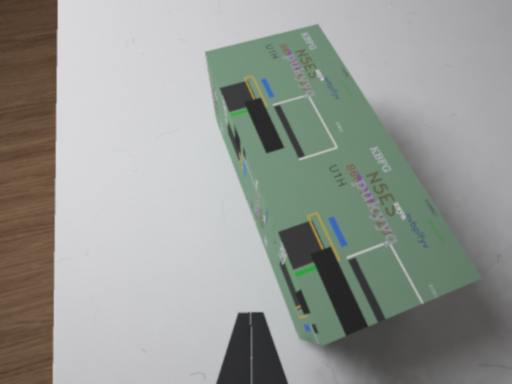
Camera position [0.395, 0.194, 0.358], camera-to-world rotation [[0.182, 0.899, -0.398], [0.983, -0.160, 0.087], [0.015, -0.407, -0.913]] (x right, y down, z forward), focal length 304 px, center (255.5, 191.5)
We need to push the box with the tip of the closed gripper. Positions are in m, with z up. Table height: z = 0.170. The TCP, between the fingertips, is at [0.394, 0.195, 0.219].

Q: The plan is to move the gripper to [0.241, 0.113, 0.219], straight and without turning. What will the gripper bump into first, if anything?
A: Nothing

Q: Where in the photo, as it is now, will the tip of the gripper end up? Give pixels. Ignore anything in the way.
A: [71, 76]

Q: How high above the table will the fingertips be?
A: 0.049 m

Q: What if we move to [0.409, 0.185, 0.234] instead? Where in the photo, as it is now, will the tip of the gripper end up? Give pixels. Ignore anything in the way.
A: [231, 373]

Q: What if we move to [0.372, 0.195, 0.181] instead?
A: [243, 282]

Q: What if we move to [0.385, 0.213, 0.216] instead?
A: [289, 293]
